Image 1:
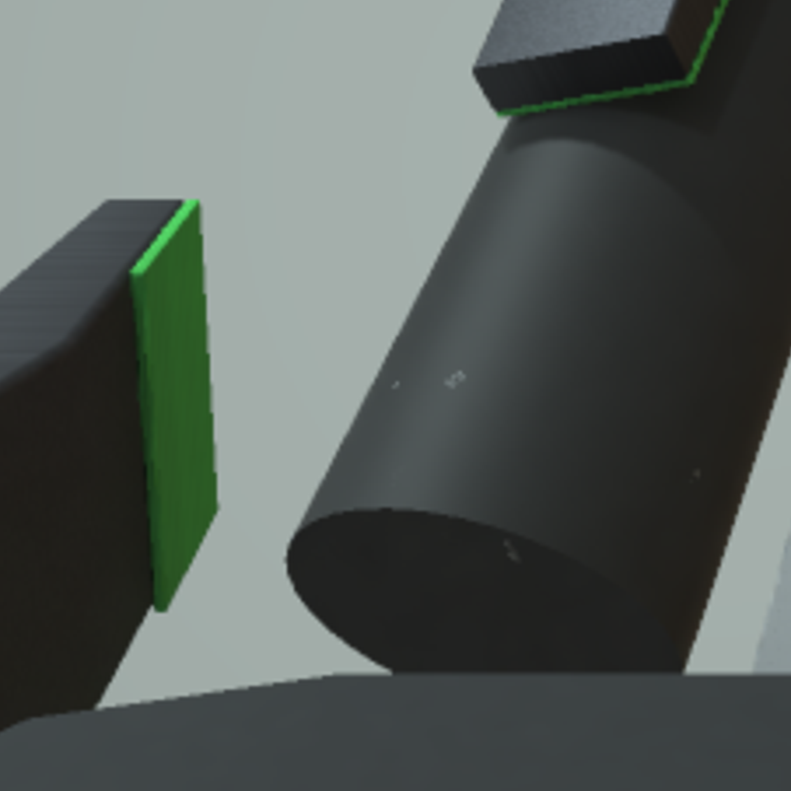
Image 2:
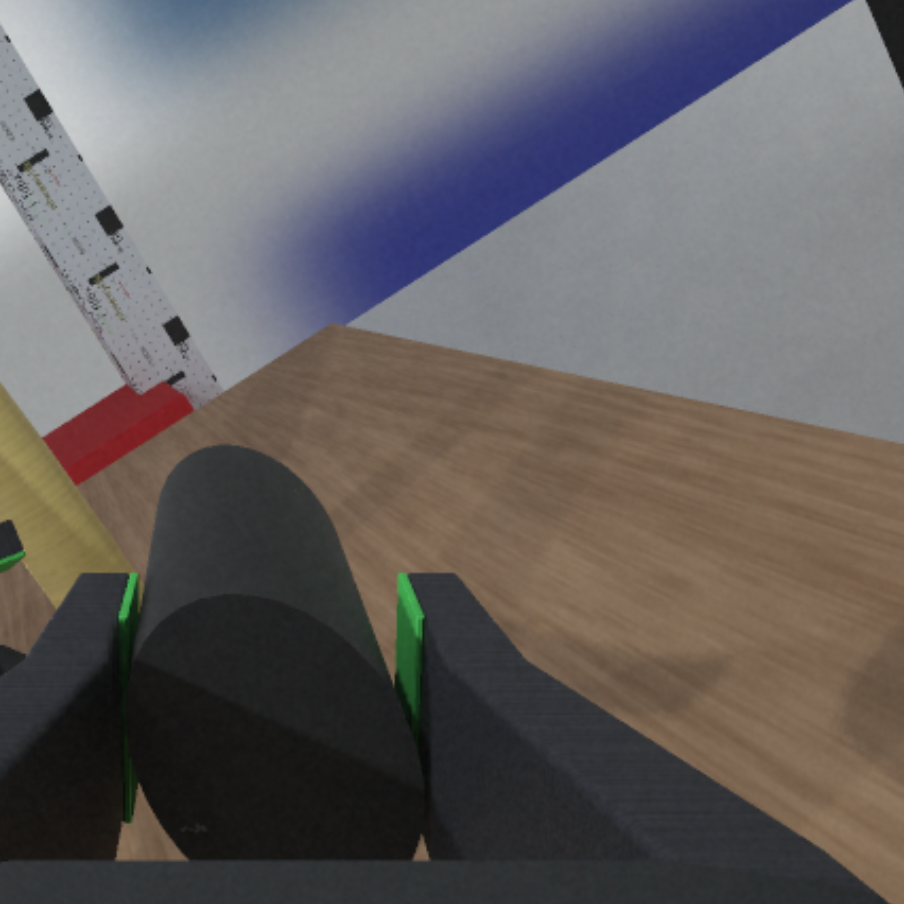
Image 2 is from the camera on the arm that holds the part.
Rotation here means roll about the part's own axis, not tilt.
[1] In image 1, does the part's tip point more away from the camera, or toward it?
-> toward
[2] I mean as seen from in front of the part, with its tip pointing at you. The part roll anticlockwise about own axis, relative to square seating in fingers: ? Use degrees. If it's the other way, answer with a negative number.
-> -31
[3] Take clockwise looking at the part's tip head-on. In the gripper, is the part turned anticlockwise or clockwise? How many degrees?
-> clockwise, 31 deg
